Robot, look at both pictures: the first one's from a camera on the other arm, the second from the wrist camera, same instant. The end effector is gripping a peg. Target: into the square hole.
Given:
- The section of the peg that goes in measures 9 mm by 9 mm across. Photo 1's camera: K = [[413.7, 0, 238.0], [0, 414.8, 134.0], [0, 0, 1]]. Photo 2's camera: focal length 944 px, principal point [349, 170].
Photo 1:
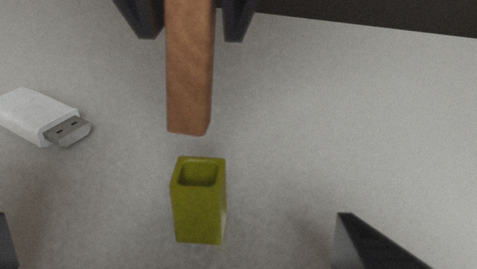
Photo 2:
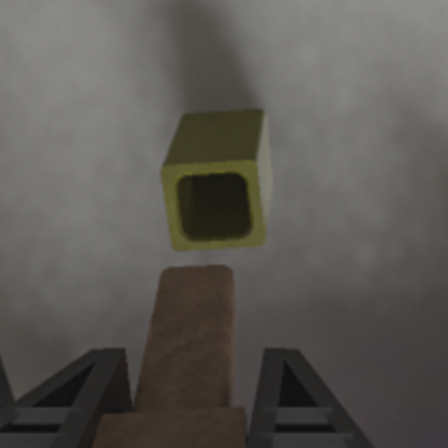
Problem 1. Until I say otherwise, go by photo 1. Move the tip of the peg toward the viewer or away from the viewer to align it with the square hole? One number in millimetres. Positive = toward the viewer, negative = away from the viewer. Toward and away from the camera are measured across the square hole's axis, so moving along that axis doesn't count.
-3.6

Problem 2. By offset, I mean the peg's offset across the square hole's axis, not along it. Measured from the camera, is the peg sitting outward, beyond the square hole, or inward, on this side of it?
Inward

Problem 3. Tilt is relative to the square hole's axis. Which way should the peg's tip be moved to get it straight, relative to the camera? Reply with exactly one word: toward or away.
away

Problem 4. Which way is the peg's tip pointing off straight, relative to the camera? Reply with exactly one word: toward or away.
toward

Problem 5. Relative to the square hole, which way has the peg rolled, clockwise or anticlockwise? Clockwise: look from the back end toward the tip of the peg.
clockwise

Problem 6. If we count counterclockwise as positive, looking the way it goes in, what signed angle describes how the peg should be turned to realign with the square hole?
3°

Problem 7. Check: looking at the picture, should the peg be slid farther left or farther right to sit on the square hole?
Farther right
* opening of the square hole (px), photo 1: [198, 172]
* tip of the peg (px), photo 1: [189, 124]
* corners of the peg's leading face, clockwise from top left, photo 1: [175, 112], [212, 117], [204, 137], [164, 131]
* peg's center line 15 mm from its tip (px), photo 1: [190, 64]
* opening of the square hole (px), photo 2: [213, 206]
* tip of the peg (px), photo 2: [198, 298]
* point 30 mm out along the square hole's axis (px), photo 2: [184, 326]
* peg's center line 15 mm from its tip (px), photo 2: [190, 363]
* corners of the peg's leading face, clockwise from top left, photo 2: [158, 267], [233, 263], [236, 328], [163, 332]
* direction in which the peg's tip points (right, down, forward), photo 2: [-0.10, -0.34, 0.93]
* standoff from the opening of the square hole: 17.9 mm
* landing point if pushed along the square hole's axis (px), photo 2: [213, 231]
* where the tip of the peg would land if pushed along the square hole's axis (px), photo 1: [194, 182]
